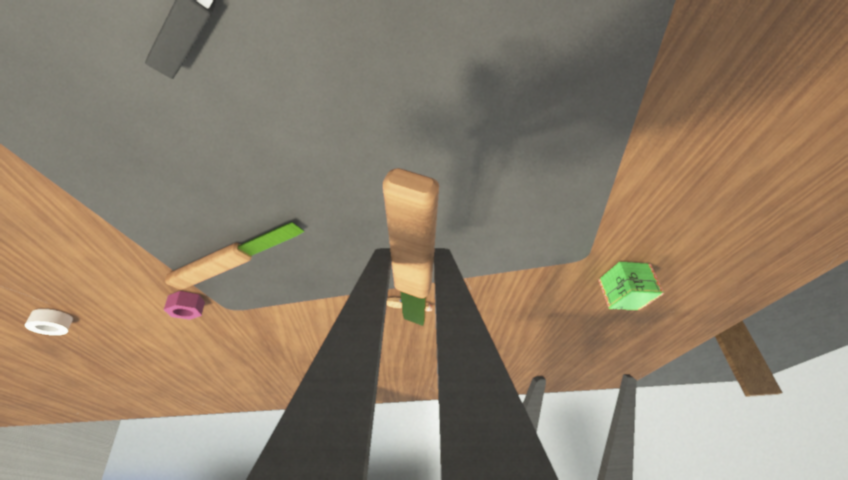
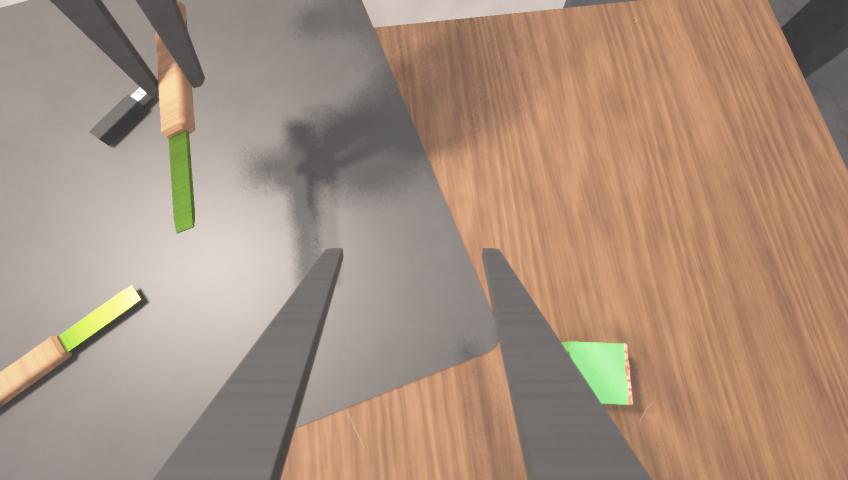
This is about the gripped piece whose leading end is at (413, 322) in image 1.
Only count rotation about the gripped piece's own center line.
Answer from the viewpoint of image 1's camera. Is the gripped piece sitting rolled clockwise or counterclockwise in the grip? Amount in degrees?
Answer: 20° clockwise
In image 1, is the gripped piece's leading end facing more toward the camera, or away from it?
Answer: Away
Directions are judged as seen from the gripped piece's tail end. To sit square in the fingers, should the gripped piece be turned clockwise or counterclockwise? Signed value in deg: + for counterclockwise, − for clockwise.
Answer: 20
